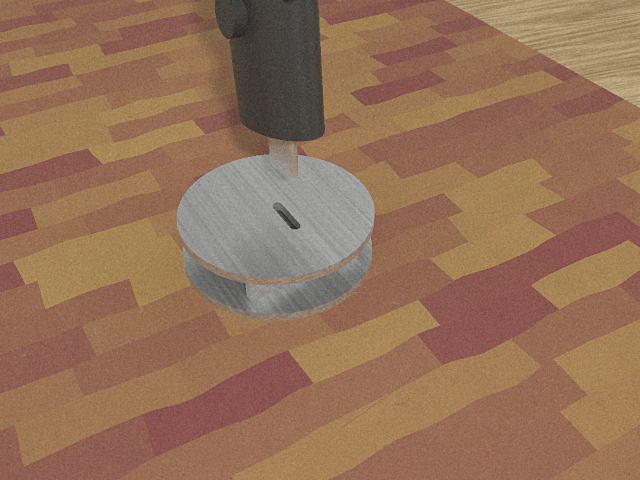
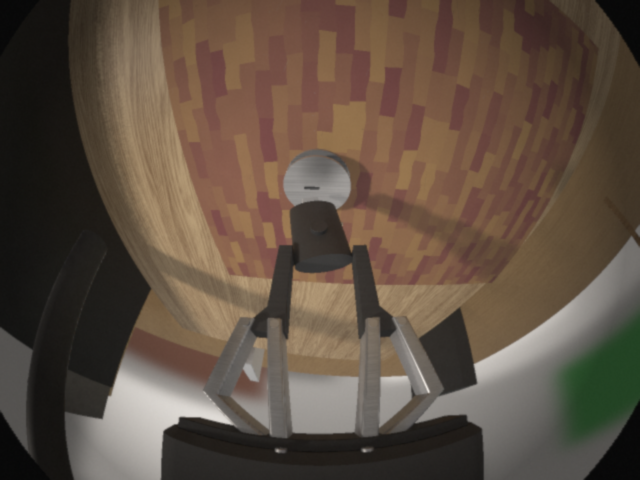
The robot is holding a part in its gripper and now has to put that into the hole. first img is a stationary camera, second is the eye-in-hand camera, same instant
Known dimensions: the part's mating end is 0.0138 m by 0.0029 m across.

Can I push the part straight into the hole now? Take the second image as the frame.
No. Tilt the part's tail end 13.4° left, pivoting on its tip. Then slide it straight in.
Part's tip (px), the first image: x=284, y=170
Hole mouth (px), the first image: x=286, y=215
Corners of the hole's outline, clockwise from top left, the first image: x=270, y=204, x=279, y=201, x=302, y=226, x=292, y=230
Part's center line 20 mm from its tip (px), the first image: x=278, y=101
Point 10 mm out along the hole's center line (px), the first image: x=285, y=188
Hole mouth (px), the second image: x=311, y=188
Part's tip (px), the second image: x=310, y=198
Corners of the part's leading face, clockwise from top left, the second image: x=302, y=198, x=317, y=196, x=317, y=199, x=302, y=201
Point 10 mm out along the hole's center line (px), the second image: x=310, y=194
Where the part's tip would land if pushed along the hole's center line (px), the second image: x=311, y=188
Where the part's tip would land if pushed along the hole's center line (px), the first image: x=286, y=215
